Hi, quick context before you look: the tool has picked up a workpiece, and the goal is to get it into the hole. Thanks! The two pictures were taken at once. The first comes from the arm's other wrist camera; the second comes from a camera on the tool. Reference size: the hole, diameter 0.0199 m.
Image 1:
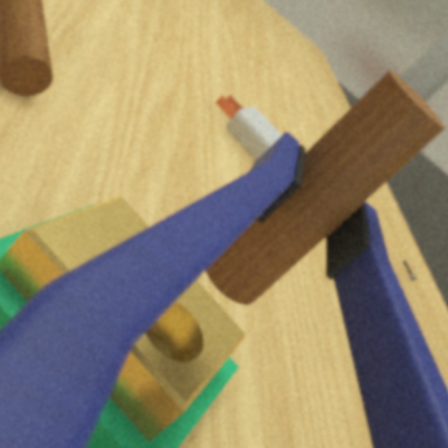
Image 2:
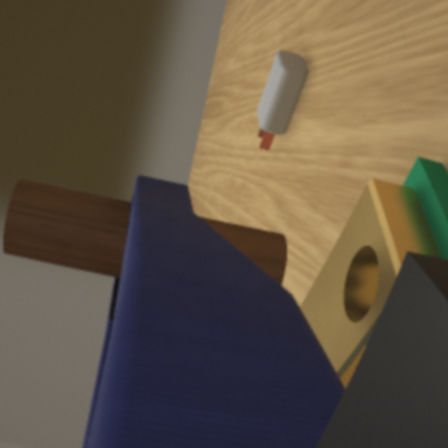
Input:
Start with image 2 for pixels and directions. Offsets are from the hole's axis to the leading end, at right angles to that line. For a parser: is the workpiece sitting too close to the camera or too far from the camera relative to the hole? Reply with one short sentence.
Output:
It is too close to the camera.
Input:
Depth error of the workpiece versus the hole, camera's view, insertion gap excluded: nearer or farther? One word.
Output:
nearer
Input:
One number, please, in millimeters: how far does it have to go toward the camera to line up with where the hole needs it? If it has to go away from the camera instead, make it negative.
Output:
-1 mm
